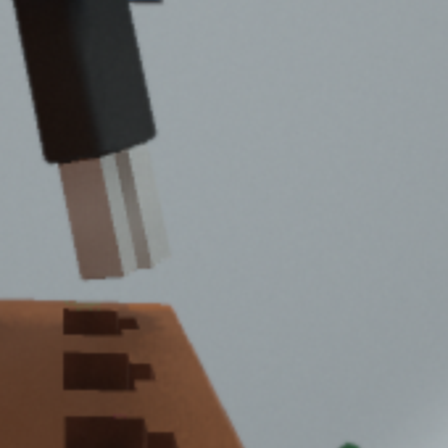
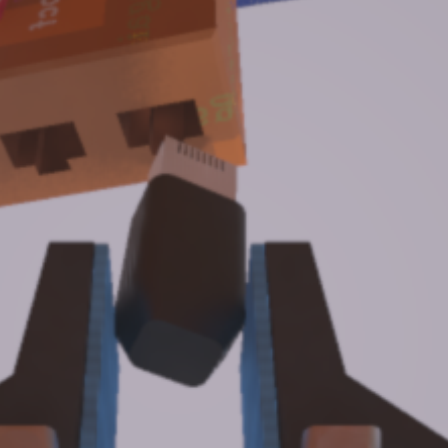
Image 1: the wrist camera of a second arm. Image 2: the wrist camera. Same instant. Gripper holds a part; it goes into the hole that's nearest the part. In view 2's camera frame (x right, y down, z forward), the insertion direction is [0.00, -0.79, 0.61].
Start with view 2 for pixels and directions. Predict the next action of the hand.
Swing the part's back end 3 deg right and 14 deg to the far side, pivoting on its tip. Roll it 36 deg counterclockwise, as seen from its back end. Move the part 4.9 mm left and 3.3 mm to the near side. Then slide it straight in.
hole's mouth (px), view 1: (91, 321)
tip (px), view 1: (126, 265)
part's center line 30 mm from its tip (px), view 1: (79, 39)
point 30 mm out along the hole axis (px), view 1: (104, 79)
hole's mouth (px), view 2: (160, 124)
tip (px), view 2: (192, 168)
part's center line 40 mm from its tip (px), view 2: (178, 327)
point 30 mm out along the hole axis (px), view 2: (157, 271)
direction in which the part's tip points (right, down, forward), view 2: [0.05, -0.61, 0.79]
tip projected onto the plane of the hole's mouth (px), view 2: (192, 141)
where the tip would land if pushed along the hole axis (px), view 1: (123, 314)

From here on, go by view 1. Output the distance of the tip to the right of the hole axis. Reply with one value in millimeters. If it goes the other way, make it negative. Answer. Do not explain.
4.0

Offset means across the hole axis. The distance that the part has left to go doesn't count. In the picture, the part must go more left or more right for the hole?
More left
